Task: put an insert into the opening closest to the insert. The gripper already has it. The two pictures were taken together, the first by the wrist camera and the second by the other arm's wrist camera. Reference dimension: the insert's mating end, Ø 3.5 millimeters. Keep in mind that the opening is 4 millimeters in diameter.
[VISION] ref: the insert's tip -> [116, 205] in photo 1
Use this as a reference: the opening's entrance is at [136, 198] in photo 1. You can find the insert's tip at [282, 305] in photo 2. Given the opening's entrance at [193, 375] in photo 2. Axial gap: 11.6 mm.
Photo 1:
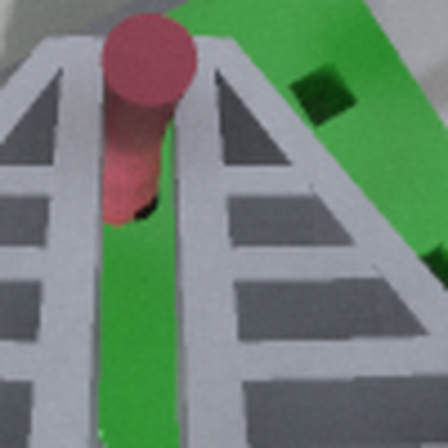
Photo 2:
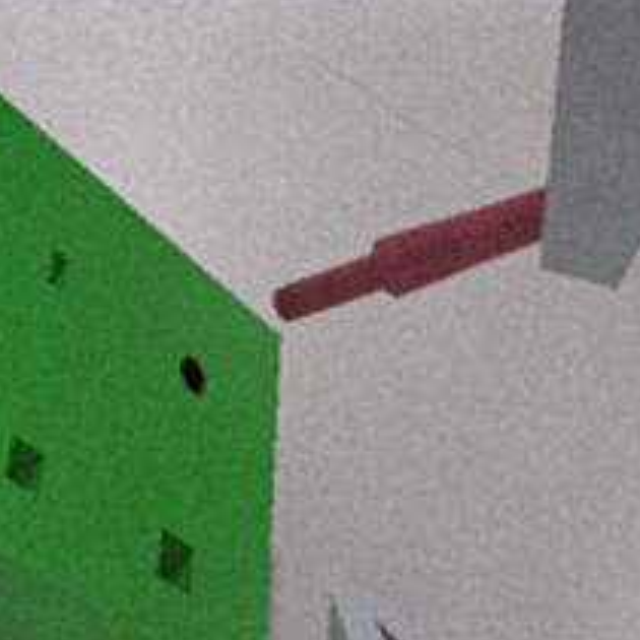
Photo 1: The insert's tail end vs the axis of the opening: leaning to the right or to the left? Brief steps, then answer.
Leading end at [116, 205]
30 mm back along its center line: [136, 117]
If it were straight, that would be at [111, 116]
The difference has a component of 25.7 px to the right
At about 15.19 px/mm, that's 25.7 / 15.19 = 1.7 mm
Its tail end leans asin(1.7 / 30) = 3° that way, so its leading end points to the left
Answer: right
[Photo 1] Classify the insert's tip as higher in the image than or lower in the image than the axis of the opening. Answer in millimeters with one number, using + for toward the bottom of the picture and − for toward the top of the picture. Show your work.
Leading end at [116, 205], opening at [136, 198]
Gap along the axis ≈ 11.6 mm
Pushed straight in, it lands at [118, 230]
Its miss has a component of 32.1 px toward the bottom of the picture
Scale that way ≈ 10.74 px/mm
Offset = 32.1 / 10.74 = 3.0 mm
Answer: +3.0
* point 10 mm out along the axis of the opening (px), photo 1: [136, 175]
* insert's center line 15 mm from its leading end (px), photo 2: [426, 254]
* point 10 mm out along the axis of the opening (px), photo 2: [278, 345]
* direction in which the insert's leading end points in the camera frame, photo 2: [-0.72, 0.27, 0.64]
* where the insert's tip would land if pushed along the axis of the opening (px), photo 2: [184, 342]
